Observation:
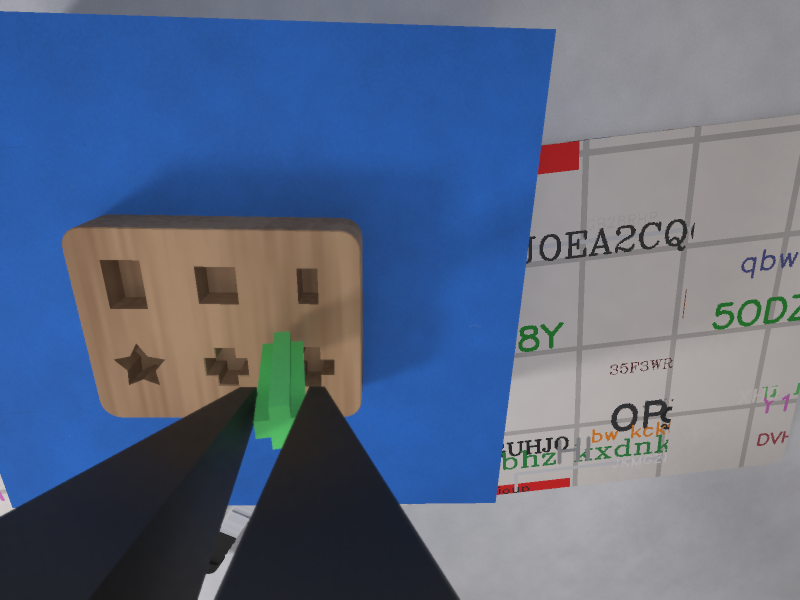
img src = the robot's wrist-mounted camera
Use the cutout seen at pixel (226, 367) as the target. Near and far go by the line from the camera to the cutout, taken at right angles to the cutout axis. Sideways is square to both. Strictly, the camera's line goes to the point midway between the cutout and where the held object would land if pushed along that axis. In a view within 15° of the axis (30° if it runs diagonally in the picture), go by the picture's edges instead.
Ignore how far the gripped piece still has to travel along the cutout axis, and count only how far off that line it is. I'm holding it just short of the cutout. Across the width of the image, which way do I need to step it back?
To the left.

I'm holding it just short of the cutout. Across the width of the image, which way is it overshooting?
To the right.

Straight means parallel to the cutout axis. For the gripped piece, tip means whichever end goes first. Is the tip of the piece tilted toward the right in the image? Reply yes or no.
no

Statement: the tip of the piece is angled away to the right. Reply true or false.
false

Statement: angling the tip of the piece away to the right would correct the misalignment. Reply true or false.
true

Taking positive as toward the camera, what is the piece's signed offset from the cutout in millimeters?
+17.5 mm

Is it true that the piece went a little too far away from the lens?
No

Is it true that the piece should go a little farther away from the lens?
Yes
